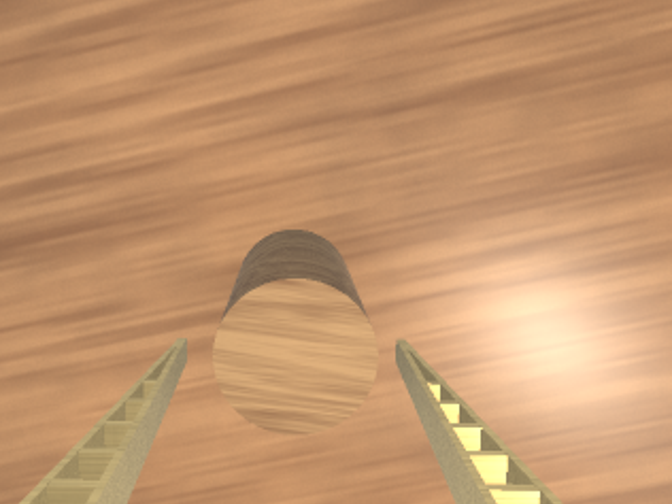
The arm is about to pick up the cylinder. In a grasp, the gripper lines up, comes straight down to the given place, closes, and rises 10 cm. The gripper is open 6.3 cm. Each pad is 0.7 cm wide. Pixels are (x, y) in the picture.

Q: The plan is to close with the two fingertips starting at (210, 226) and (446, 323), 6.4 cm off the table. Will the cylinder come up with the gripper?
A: No.
